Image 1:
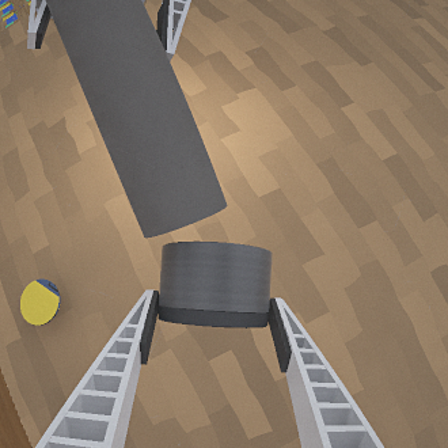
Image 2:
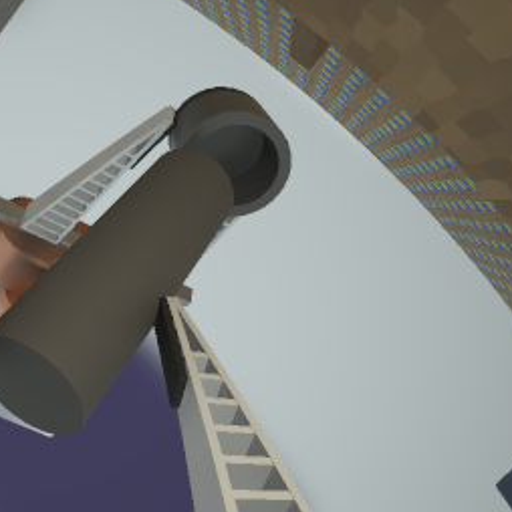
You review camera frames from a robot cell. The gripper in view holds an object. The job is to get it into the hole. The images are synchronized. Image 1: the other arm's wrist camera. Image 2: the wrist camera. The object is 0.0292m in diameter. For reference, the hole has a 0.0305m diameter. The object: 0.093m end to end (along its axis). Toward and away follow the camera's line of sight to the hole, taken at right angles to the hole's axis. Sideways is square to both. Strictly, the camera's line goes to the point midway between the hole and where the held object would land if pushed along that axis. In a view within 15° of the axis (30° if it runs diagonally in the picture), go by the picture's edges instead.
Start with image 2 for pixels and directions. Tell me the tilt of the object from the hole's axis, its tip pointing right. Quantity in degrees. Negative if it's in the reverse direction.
28
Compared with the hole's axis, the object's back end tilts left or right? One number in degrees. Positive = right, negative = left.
-28
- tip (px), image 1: [185, 220]
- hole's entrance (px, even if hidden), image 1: [217, 249]
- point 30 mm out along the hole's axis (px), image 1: [221, 170]
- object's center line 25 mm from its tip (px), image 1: [157, 150]
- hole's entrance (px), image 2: [236, 166]
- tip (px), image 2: [191, 189]
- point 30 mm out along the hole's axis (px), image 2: [259, 211]
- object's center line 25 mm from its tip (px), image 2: [160, 227]
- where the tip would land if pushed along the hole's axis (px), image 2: [187, 179]
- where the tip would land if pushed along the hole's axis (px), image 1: [184, 242]
